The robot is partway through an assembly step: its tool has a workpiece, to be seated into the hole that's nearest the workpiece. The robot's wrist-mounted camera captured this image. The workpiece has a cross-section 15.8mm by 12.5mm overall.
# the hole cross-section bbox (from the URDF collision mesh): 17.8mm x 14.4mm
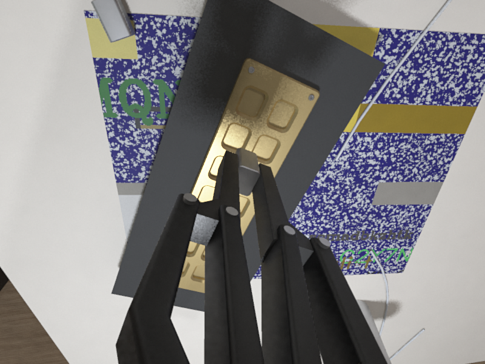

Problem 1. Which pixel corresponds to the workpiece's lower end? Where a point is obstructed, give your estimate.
(242, 161)
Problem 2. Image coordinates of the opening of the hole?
(236, 138)
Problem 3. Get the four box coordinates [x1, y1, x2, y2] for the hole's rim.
[222, 123, 250, 152]
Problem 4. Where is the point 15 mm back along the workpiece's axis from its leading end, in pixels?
(243, 173)
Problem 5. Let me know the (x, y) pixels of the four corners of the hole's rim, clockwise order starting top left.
(231, 123), (250, 131), (240, 152), (222, 146)
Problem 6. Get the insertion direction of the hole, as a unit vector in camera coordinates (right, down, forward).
[-0.10, -0.49, 0.87]
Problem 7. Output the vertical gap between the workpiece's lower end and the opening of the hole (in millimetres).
40
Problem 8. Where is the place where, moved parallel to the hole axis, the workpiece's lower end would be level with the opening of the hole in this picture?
(237, 137)
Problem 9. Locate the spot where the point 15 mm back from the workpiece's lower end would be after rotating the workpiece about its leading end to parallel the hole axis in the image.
(245, 173)
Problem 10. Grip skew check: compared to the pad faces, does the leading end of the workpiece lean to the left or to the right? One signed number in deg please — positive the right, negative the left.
0
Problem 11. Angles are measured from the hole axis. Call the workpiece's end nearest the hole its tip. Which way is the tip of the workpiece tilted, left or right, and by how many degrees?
Right, 4 degrees
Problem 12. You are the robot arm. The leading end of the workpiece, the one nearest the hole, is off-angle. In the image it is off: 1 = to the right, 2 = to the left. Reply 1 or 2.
1
